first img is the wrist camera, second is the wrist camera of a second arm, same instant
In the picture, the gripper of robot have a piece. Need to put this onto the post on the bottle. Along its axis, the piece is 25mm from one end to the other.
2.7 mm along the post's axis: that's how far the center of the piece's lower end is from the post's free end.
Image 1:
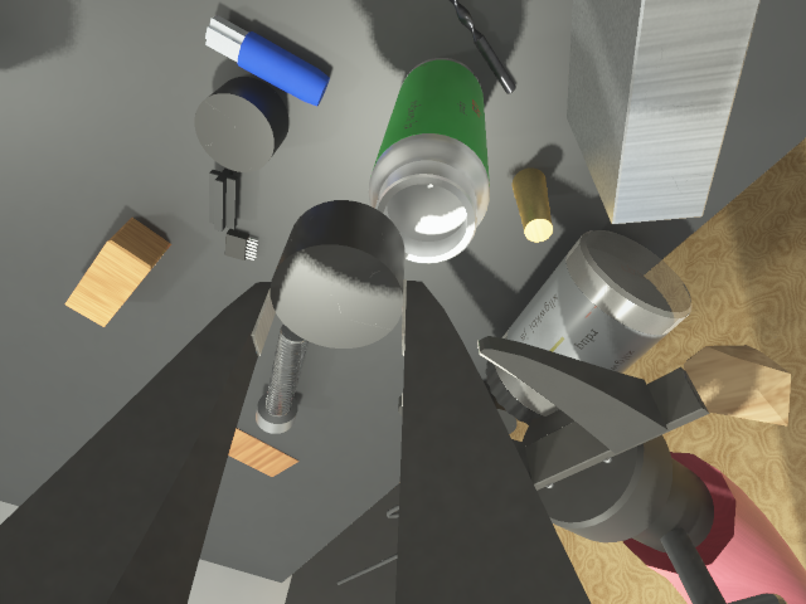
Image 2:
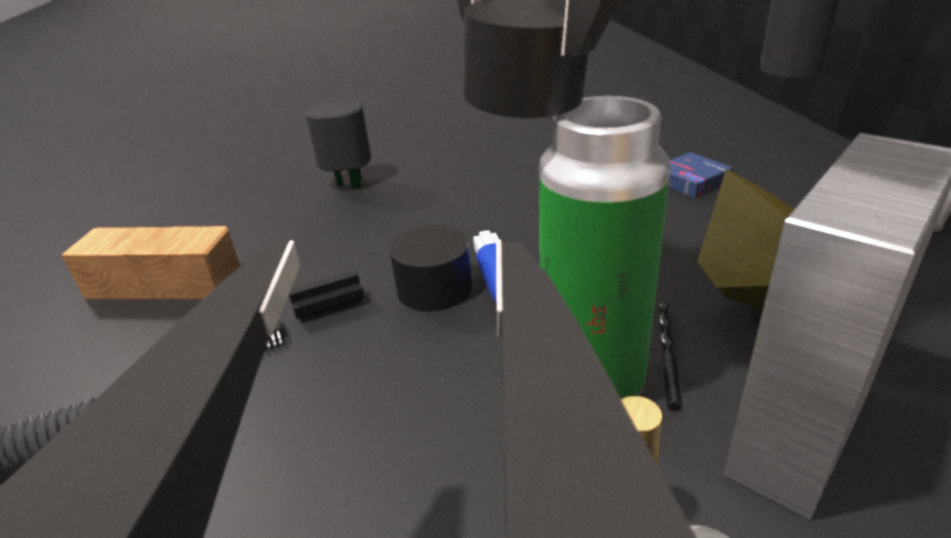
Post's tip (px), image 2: (606, 112)
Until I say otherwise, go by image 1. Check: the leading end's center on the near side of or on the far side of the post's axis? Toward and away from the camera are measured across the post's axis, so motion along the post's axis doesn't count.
Far side
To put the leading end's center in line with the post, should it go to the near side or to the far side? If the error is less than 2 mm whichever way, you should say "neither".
Near side
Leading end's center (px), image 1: (347, 252)
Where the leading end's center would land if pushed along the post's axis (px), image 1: (348, 247)
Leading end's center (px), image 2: (522, 96)
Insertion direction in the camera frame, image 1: [0.10, -0.65, 0.75]
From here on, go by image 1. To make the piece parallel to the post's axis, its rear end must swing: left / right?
Left
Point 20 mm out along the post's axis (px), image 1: (419, 261)
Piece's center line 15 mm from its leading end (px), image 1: (341, 280)
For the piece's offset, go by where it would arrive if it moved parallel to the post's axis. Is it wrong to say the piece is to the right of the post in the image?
Yes
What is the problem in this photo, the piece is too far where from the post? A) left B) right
A
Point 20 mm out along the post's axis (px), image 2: (609, 41)
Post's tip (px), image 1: (424, 222)
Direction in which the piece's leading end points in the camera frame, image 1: [0.02, -0.63, 0.78]
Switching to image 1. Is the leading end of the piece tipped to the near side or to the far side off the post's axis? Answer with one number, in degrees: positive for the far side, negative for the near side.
+3
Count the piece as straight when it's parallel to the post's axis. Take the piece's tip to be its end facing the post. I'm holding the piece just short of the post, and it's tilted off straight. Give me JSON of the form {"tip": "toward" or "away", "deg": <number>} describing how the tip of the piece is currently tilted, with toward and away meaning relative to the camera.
{"tip": "away", "deg": 3}
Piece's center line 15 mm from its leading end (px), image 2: (526, 46)
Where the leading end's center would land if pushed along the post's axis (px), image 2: (523, 104)
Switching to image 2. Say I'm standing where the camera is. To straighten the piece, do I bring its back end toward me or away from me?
Away
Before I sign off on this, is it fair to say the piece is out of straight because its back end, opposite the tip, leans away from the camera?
No
